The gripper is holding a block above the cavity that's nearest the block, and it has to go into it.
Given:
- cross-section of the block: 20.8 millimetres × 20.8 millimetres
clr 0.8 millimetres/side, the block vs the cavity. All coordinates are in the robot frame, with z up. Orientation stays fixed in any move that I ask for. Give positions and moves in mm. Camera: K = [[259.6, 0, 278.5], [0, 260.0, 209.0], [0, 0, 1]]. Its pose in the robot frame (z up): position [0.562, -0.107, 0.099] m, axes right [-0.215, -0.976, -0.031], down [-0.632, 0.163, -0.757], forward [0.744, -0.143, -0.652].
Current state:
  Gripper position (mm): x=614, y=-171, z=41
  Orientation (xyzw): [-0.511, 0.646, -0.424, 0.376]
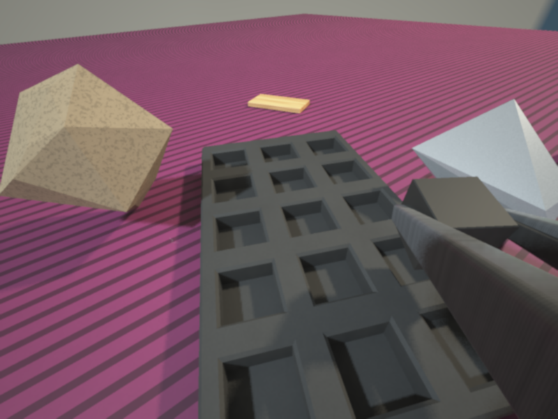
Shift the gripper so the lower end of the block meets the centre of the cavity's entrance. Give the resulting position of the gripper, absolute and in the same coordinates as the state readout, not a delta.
x=621, y=-173, z=26
